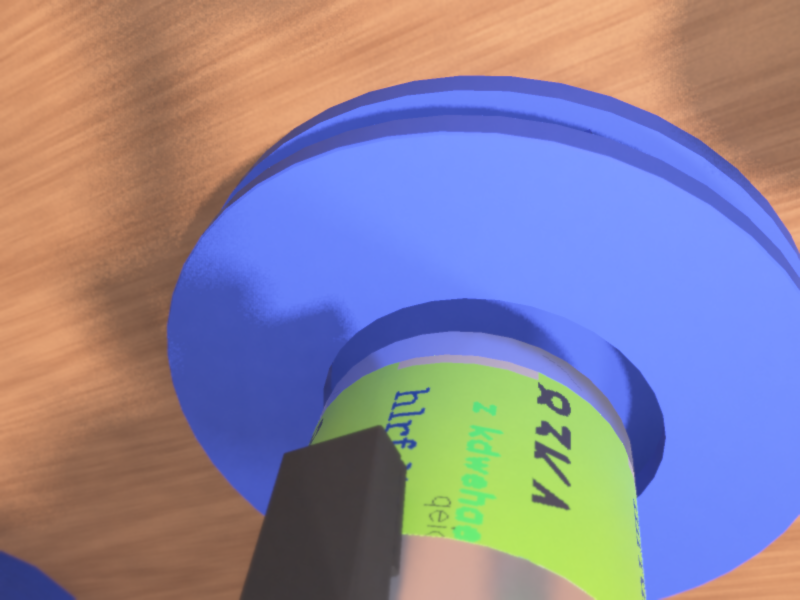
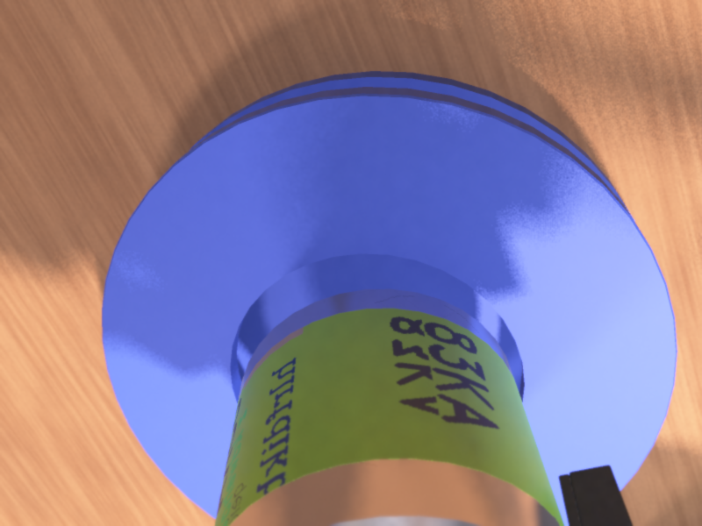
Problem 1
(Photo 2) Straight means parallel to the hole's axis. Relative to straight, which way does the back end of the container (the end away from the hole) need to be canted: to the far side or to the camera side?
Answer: Camera side
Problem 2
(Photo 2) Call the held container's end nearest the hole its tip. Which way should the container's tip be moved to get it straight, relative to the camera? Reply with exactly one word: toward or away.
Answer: away
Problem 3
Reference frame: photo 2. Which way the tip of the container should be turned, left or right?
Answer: It should be turned to the right.
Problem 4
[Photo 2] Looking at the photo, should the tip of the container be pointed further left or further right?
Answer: It should be pointed further right.
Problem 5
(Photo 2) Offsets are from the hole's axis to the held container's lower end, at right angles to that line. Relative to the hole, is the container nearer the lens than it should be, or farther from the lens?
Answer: Nearer
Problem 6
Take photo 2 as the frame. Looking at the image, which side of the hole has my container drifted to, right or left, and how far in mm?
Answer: Right, 1.1 mm
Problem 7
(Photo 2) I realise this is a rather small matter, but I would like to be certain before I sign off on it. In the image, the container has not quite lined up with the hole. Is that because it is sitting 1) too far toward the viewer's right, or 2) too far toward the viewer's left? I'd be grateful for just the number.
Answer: 1
